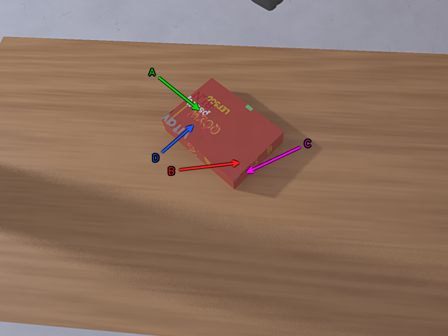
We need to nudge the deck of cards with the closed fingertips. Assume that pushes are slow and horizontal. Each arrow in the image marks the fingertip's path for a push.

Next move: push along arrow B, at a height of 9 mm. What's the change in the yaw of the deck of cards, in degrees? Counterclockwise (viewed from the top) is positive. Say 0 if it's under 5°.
26
